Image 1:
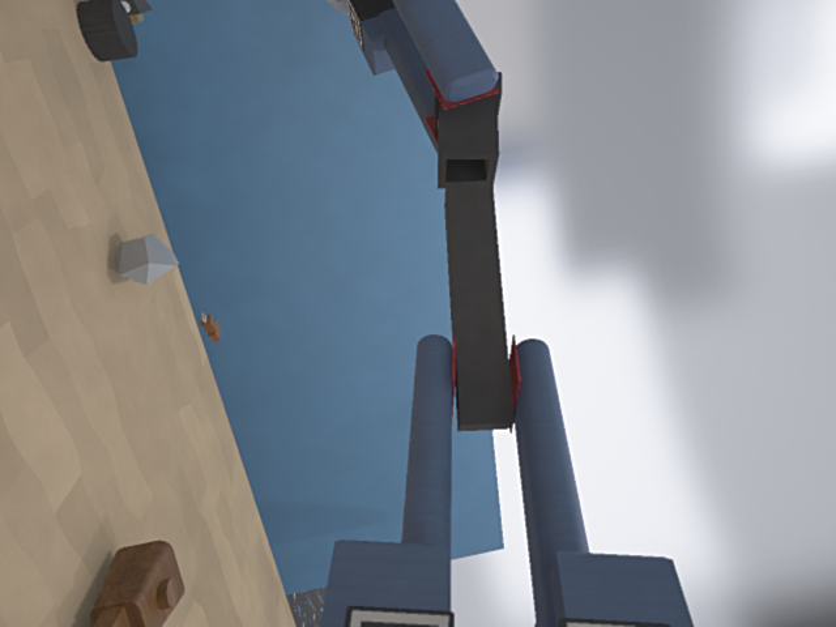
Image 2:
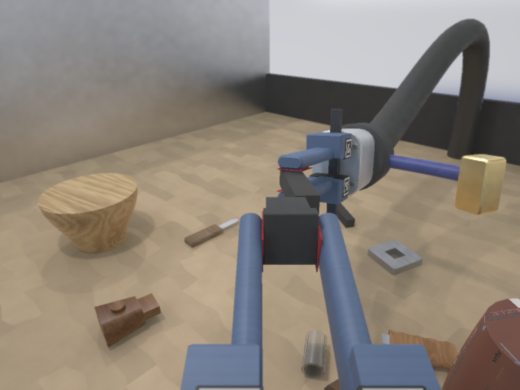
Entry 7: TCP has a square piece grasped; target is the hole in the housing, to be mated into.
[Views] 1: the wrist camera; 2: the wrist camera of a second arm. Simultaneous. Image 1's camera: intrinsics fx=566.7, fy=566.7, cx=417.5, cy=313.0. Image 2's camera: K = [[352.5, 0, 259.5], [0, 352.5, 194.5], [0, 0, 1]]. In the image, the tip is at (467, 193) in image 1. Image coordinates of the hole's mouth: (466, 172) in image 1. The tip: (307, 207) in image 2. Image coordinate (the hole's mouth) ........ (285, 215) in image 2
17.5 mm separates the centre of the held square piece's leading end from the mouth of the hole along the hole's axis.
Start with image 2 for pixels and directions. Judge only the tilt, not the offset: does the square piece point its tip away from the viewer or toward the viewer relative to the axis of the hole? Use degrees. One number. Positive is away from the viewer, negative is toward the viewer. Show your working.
Tip at (307, 207)
50 mm back along its center line: (293, 182)
If it were straight, that would be at (297, 187)
The difference has a component of 5.9 px toward the viewer
At about 1.41 px/mm, that's 5.9 / 1.41 = 4.2 mm
Its rear end leans asin(4.2 / 50) = 5° that way, so its tip points away from the viewer
Answer: +5
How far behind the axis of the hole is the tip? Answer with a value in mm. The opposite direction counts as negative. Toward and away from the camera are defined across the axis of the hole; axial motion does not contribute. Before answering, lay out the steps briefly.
Image 2: tip at (307, 207), hole at (285, 215)
Image 1: tip at (467, 193), hole at (466, 172)
Let g be the gap along the axis, d the offset away from image 2's camera, and s the offset to the right in image 2
s ≈ 12.5 mm
In image 2 it looks 1.9 mm out along the axis: 0.31 g - 0.94 d + 0.11 s = 1.9
In image 1 it looks 6.3 mm out along the axis: 0.81 g - 0.23 d - 0.54 s = 6.3
Solving: g = 17.6 mm, d = 5.2 mm
Answer: +5.2
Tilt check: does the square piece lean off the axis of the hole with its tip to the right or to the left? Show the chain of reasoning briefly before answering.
Tip at (307, 207)
50 mm back along its center line: (293, 182)
If it were straight, that would be at (297, 187)
The difference has a component of 3.0 px to the left
At about 1.46 px/mm, that's 3.0 / 1.46 = 2.1 mm
Its rear end leans asin(2.1 / 50) = 2° that way, so its tip points to the right
Answer: right
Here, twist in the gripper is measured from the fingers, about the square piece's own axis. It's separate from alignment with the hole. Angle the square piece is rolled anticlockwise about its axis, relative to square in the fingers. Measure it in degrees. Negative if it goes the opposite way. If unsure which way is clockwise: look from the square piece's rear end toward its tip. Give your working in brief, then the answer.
Across its tip, its midline runs from (294, 207) to (319, 207)
Square in the fingers, that would run from (294, 207) to (319, 207)
So it's rolled about 0°
Answer: 0
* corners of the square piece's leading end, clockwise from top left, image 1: (445, 182), (492, 180), (488, 203), (444, 205)
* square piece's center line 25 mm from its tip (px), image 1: (473, 270)
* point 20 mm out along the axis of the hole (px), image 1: (467, 224)
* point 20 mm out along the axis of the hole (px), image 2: (282, 205)
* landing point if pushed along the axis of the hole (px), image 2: (311, 217)
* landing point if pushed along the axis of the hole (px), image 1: (467, 146)
